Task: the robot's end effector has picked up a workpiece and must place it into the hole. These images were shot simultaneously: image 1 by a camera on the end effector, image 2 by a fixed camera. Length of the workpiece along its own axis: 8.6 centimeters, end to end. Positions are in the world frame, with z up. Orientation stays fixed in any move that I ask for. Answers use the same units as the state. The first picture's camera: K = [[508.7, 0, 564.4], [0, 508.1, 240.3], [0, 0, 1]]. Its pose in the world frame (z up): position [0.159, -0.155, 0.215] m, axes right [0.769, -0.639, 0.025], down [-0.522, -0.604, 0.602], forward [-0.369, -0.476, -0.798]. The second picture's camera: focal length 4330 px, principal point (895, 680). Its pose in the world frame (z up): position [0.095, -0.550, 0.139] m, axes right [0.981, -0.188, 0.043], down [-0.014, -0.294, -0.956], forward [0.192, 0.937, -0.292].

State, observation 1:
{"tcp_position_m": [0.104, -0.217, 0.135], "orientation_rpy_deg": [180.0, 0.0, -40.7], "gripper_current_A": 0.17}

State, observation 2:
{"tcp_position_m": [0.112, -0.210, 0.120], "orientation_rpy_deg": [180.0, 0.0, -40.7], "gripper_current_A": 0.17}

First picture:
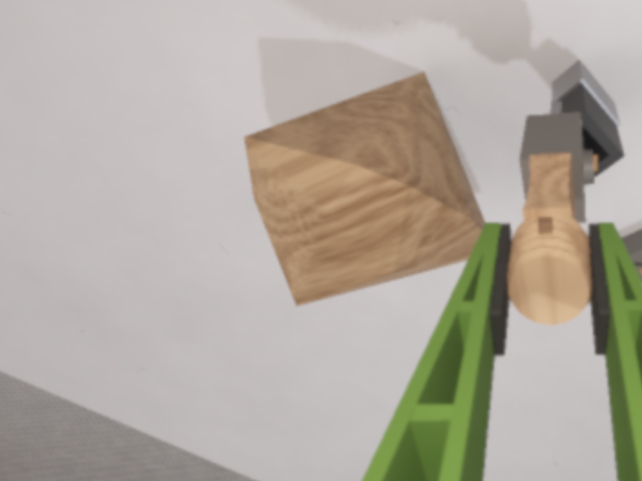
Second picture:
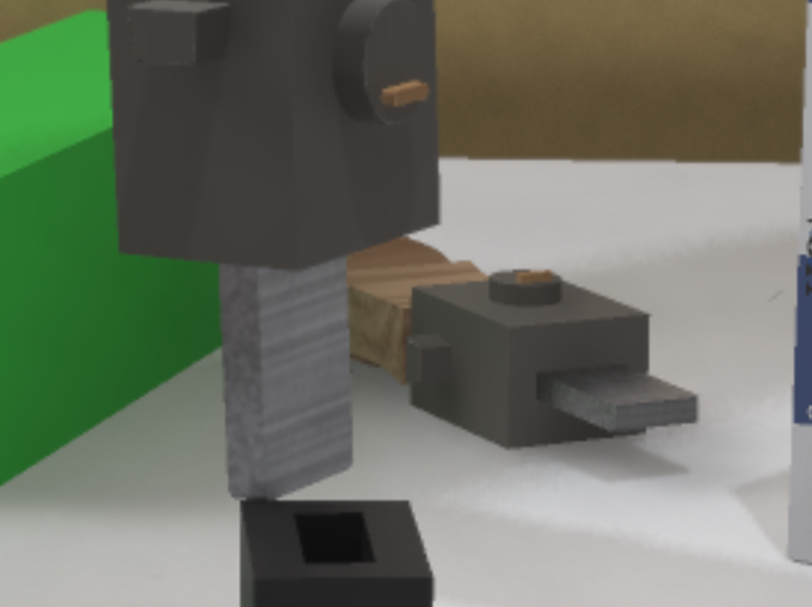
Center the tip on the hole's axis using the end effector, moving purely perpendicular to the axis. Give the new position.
[0.114, -0.226, 0.120]
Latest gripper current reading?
0.17 A
